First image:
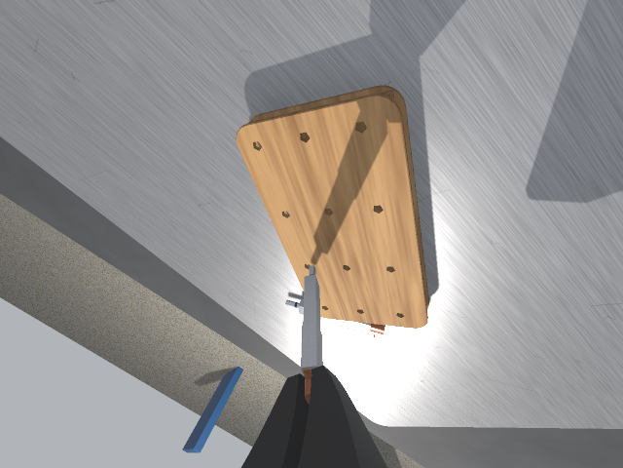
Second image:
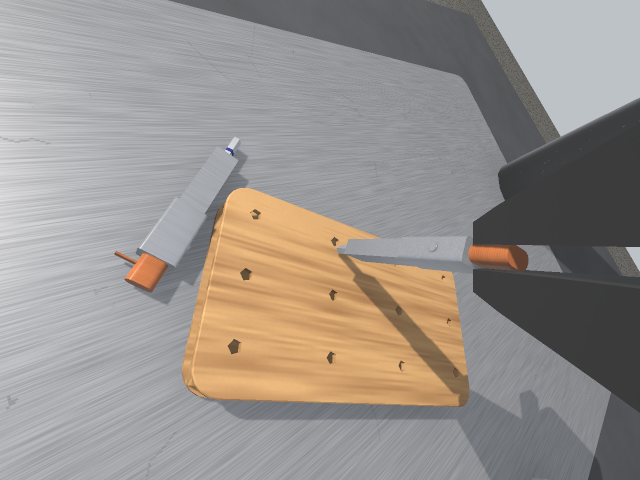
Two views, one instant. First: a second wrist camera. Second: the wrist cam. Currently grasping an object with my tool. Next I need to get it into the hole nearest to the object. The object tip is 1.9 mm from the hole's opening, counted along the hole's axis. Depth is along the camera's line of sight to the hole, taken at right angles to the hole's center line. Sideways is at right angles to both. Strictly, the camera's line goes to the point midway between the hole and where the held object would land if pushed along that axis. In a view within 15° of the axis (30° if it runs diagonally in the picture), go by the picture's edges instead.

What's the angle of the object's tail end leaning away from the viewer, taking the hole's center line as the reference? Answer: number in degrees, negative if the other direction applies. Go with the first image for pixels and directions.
-12
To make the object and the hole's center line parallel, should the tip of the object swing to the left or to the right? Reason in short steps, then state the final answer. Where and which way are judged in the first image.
Tip at (312, 267)
50 mm back along its center line: (312, 342)
If it were straight, that would be at (276, 342)
The difference has a component of 31.4 px to the right
At about 2.16 px/mm, that's 31.4 / 2.16 = 14.5 mm
Its tail end leans asin(14.5 / 50) = 17° that way, so its tip points to the left
So: Right
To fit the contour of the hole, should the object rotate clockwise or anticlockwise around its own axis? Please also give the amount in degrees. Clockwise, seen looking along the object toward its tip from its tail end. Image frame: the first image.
Can't tell exactly from this view: probably between 6° clockwise and 29° anticlockwise. A closer look or another angle would help.
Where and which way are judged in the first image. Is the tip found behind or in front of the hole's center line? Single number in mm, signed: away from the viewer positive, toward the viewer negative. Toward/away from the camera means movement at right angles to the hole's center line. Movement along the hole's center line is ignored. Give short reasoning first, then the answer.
The first image: tip at (312, 267), hole at (307, 266)
The second image: tip at (340, 249), hole at (335, 241)
Let g be the gap along the axis, d the offset away from the first image's camera, and s the offset to the right in the first image
s ≈ 2.6 mm
In the first image it looks -0.7 mm out along the axis: 0.78 g + 0.63 d - 0.01 s = -0.7
In the second image it looks 4.0 mm across the axis (down is positive): -0.96 d + 0.27 s = 4.0
Solving: g = 1.9 mm, d = -3.4 mm
So: -3.4
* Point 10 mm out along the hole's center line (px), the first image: (301, 278)
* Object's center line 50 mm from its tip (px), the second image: (431, 254)
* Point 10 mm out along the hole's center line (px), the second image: (349, 234)
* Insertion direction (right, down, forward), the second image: [-0.56, 0.33, 0.76]
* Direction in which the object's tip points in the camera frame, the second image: [-0.50, 0.00, 0.87]
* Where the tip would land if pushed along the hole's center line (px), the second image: (337, 250)
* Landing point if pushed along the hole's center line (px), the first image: (313, 265)
